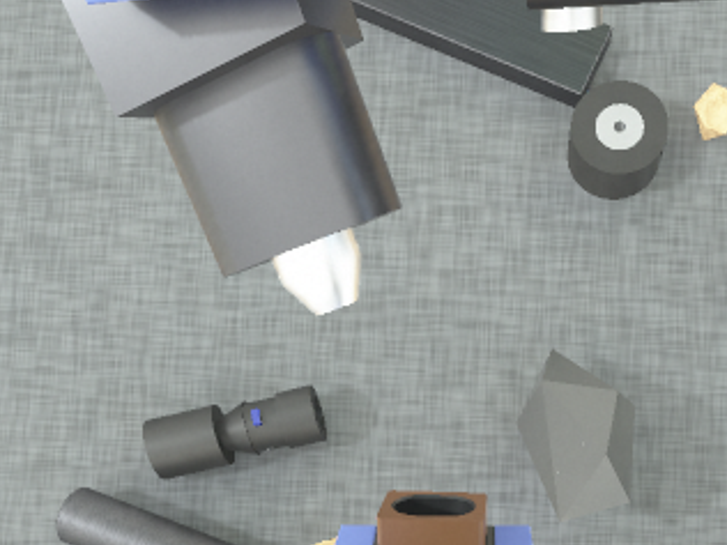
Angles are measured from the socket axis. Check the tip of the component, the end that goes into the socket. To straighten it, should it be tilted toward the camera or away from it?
Away from it
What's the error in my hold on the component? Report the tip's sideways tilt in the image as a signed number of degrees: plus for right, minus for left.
20°
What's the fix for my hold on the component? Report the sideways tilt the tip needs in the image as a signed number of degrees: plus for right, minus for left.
-20°
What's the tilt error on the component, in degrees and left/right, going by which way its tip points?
20° right
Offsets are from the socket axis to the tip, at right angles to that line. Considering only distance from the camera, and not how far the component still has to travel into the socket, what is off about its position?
It is too far from the camera
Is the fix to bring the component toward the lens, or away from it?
Toward the lens, 2.0 mm.
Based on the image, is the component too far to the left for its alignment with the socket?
Yes
